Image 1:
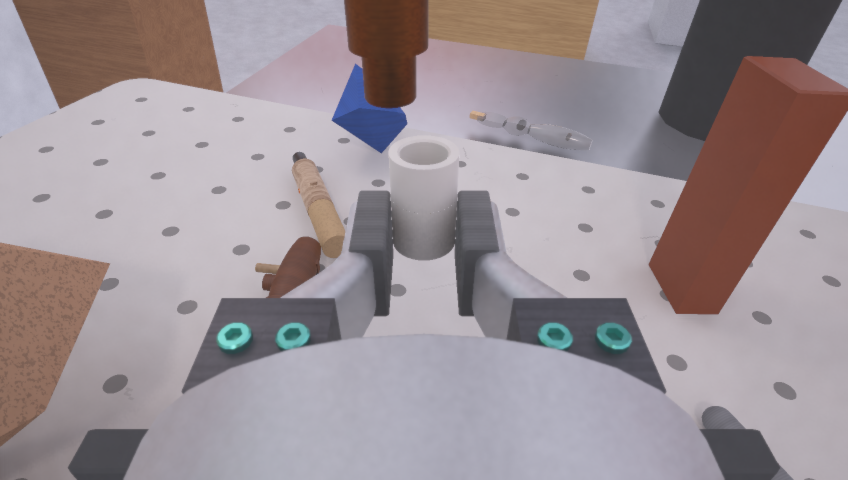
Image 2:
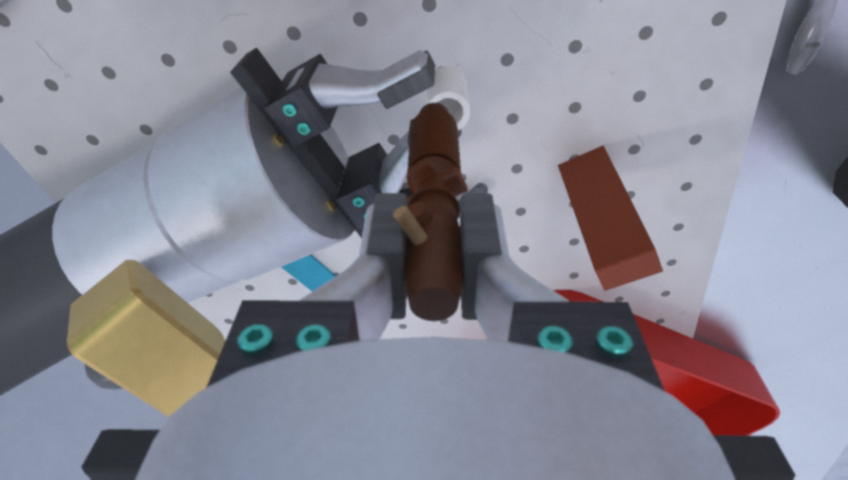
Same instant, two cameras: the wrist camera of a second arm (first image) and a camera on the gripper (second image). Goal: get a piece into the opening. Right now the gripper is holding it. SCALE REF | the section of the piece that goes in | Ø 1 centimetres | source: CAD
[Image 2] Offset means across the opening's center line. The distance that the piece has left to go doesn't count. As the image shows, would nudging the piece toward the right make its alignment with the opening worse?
No
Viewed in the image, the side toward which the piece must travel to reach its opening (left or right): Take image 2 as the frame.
Right
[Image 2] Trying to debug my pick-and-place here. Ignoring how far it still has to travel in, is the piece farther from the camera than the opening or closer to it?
Closer
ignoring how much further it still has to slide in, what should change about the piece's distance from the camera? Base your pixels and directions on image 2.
make it farther
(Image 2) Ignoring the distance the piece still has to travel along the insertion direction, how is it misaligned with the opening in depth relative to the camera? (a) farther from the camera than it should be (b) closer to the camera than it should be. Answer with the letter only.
b
